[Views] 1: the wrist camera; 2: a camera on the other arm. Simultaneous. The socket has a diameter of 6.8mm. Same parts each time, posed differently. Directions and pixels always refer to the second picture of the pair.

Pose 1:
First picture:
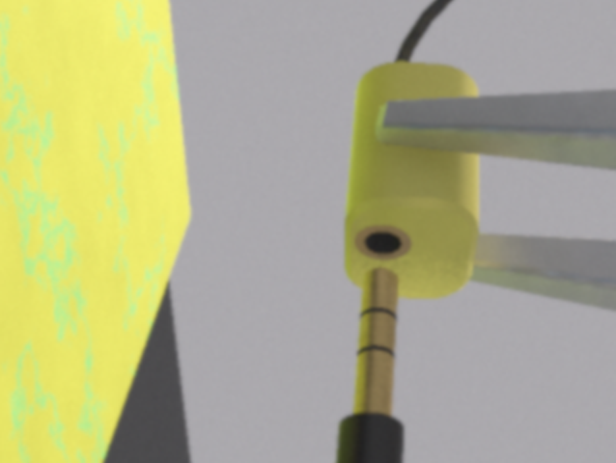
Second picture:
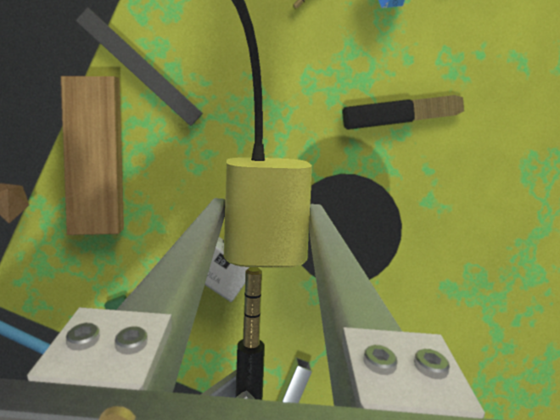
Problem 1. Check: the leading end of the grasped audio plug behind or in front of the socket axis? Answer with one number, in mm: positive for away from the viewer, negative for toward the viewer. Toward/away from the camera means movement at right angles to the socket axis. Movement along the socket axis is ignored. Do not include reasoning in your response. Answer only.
0.0
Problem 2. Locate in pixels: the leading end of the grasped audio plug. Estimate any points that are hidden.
(253, 269)

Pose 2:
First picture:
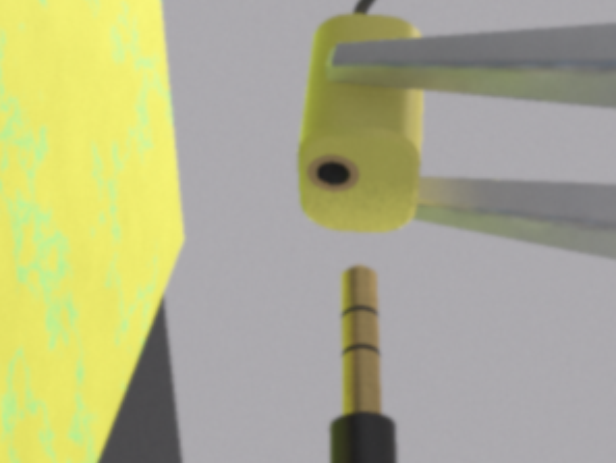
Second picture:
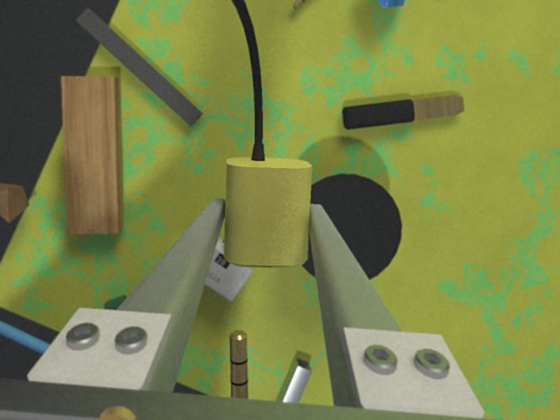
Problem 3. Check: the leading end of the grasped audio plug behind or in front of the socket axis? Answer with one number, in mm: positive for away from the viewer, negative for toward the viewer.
-6.9
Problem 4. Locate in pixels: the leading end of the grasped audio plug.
(238, 332)
